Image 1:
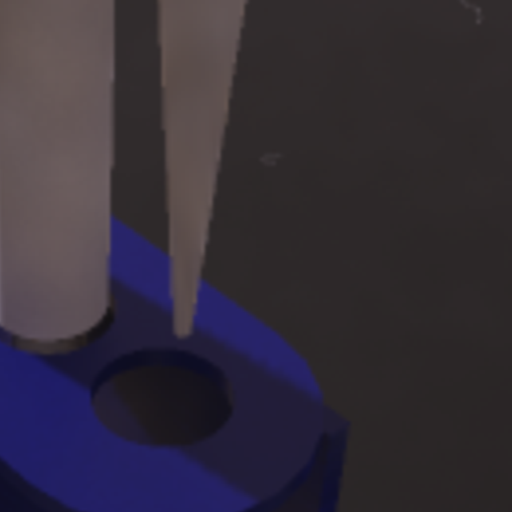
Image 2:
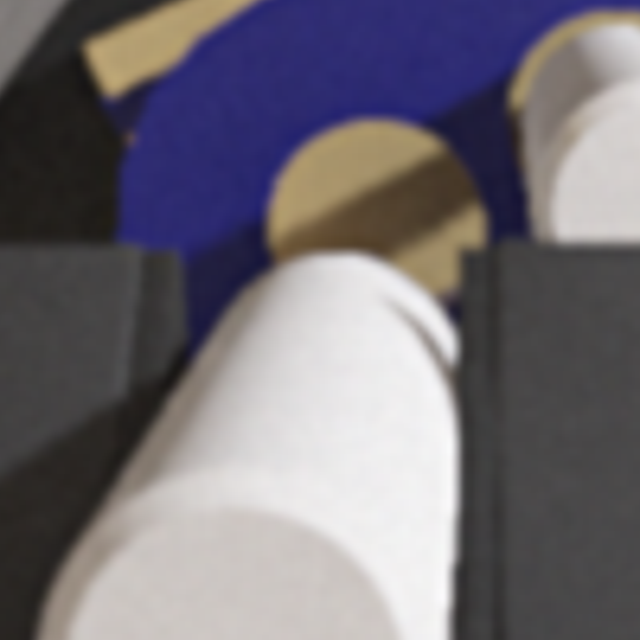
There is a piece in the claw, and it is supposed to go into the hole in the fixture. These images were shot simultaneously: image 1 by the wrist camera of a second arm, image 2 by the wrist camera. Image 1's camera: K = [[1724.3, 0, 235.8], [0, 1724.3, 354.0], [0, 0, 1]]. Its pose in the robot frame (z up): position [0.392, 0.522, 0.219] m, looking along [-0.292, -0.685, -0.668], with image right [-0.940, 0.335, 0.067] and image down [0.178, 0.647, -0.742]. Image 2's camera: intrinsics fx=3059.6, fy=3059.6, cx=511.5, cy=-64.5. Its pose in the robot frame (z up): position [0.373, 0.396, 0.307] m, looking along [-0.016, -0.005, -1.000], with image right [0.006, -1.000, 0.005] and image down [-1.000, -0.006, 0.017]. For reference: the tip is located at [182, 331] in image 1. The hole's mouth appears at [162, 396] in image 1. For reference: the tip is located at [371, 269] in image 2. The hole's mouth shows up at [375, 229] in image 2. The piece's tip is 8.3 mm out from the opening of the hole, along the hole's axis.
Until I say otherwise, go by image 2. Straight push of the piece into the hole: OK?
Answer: Yes. It's lined up and straight, so slide it straight in.
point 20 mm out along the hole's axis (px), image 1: [170, 239]
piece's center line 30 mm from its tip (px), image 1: [197, 69]
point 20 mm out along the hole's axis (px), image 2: [362, 265]
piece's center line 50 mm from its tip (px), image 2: [329, 397]
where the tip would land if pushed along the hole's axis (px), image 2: [376, 254]
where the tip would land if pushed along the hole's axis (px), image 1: [178, 392]
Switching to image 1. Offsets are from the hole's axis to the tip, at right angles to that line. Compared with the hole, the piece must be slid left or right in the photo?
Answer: Left
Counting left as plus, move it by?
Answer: 2 mm
